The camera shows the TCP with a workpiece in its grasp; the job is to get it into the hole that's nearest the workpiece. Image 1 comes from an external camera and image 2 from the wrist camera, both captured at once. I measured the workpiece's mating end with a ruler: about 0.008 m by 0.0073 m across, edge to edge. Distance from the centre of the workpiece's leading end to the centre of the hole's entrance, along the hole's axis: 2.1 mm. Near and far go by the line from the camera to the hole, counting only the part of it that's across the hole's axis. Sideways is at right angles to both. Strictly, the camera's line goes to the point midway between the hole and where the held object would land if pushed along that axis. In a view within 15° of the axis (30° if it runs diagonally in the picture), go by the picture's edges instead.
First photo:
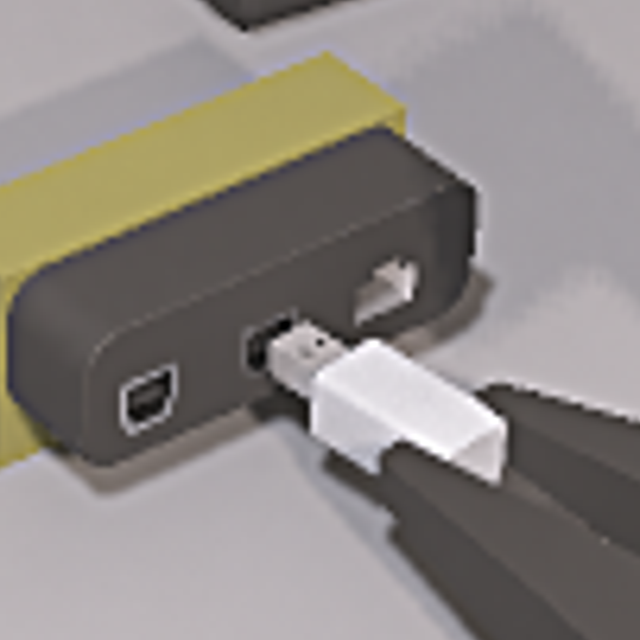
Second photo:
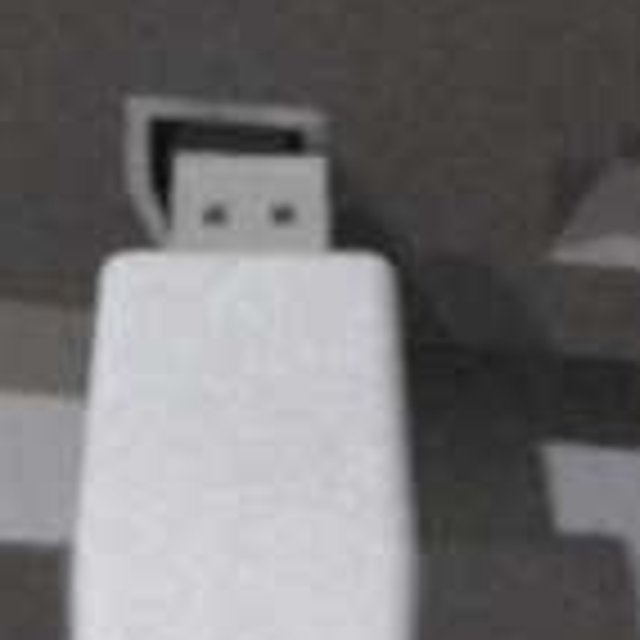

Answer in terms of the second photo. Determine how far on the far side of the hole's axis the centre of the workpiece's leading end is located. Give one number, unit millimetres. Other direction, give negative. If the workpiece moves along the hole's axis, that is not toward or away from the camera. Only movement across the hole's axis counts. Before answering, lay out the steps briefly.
The second photo: leading end at (249, 208), hole at (224, 180)
The first photo: leading end at (285, 350), hole at (268, 345)
Let g be the gap along the axis, d the offset away from the second photo's camera, and s the offset to the right in the second photo
s ≈ 1.7 mm
In the second photo it looks 1.2 mm out along the axis: 0.58 g + 0.81 d - 0.01 s = 1.2
In the first photo it looks -1.0 mm across the axis (down is positive): 0.79 d - 0.62 s = -1.0
Solving: g = 2.0 mm, d = 0.1 mm
=> 0.1
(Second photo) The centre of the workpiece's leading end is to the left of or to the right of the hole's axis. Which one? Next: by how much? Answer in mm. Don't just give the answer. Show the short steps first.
Leading end at (249, 208), hole at (224, 180)
Gap along the axis ≈ 2.1 mm
Pushed straight in, it lands at (254, 187)
Its miss has a component of 30.3 px to the right
Scale that way ≈ 17.86 px/mm
Offset = 30.3 / 17.86 = 1.7 mm
=> 1.7 mm right
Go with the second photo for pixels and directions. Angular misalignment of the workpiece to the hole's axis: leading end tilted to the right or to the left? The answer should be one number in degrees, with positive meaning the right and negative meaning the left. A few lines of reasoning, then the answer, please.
Leading end at (249, 208)
30 mm back along its center line: (245, 601)
If it were straight, that would be at (164, 596)
The difference has a component of 79.8 px to the right
At about 22.47 px/mm, that's 79.8 / 22.47 = 3.6 mm
Its back end leans asin(3.6 / 30) = 7° that way, so its leading end points to the left
=> -7
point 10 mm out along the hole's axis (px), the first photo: (309, 377)
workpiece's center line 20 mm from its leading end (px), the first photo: (379, 408)
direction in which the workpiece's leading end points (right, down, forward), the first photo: [-0.66, -0.49, 0.56]
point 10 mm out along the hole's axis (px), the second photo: (199, 288)
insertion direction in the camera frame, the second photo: [0.12, -0.57, 0.81]
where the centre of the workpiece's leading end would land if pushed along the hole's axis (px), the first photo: (276, 343)
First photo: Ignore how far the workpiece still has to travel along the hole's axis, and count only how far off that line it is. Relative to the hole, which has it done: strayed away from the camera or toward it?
away
